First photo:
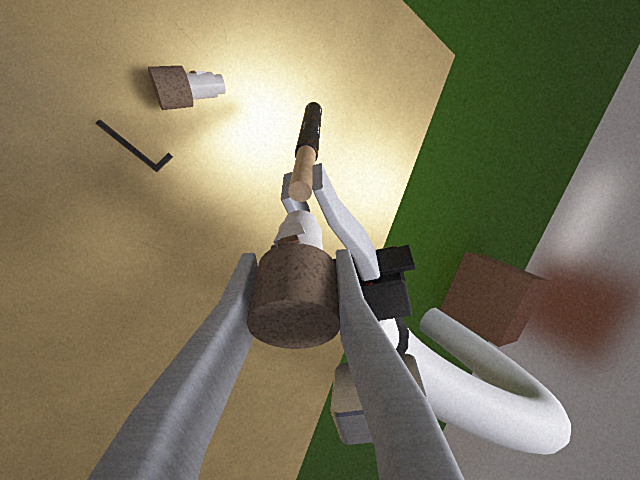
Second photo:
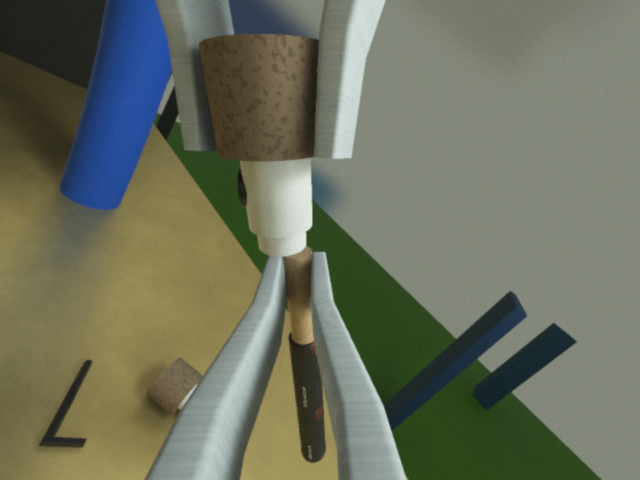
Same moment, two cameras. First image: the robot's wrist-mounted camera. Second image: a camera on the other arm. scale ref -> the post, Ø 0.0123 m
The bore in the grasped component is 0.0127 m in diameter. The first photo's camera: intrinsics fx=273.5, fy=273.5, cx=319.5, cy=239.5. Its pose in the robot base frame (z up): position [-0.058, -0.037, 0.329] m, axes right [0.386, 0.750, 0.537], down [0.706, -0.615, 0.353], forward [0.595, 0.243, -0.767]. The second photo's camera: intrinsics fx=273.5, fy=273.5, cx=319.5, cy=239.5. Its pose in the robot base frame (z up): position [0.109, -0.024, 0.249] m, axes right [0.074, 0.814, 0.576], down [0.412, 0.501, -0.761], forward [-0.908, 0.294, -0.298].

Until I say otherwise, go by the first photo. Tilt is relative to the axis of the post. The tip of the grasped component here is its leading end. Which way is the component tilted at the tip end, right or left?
Left
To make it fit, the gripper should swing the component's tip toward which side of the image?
Right
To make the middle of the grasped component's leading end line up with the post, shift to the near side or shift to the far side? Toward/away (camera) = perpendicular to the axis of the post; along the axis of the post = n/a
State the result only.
near side
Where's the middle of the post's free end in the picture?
[300, 192]
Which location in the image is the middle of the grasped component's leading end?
[300, 222]
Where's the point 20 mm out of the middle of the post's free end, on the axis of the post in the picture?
[296, 214]
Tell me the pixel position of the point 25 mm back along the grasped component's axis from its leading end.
[298, 257]
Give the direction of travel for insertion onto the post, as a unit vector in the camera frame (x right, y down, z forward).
[0.03, -0.65, 0.76]
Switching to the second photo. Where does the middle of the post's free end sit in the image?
[297, 251]
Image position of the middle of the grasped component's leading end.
[282, 245]
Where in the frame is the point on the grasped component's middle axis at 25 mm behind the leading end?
[277, 177]
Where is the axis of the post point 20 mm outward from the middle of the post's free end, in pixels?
[293, 206]
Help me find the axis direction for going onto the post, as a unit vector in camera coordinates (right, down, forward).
[0.04, 0.91, 0.42]
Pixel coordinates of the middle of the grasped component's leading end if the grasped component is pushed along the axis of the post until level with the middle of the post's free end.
[285, 266]
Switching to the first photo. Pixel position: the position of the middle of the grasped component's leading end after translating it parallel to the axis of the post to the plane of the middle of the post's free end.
[302, 212]
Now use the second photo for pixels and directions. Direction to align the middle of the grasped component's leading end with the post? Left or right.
right
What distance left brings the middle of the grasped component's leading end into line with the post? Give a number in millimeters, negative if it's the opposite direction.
-5
